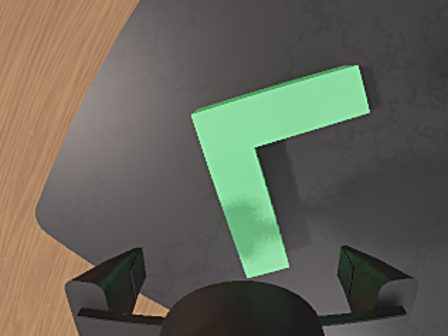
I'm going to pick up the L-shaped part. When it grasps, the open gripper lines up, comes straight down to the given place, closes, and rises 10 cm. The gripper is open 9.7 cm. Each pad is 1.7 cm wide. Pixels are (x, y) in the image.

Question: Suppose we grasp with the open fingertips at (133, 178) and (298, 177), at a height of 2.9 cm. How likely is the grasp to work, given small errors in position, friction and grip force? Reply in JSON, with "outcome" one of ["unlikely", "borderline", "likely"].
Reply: {"outcome": "borderline"}
